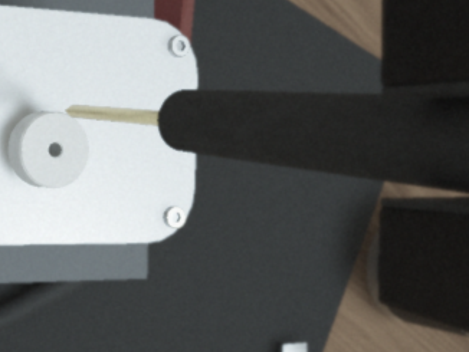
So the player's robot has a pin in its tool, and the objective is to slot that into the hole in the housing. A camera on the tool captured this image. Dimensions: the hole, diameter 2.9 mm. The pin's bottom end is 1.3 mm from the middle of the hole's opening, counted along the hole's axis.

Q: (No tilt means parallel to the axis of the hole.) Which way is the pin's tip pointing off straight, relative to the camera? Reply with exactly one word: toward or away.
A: away

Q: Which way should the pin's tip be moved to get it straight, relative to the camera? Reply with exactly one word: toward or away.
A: toward

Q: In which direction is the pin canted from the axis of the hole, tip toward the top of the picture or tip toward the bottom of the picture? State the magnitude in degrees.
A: 4° up

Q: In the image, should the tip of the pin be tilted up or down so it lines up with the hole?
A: down

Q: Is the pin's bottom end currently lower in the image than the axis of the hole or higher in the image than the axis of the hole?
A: higher

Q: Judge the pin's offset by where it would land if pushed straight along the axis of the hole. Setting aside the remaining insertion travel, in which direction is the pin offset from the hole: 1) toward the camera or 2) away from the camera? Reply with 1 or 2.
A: 2

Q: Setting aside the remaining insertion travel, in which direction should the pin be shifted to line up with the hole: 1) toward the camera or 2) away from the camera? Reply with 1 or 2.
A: 1
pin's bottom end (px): [65, 110]
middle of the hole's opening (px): [55, 149]
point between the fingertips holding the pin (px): [444, 147]
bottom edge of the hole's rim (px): [55, 157]
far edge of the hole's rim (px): [62, 149]
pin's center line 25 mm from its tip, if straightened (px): [134, 105]
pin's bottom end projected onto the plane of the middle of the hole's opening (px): [62, 110]
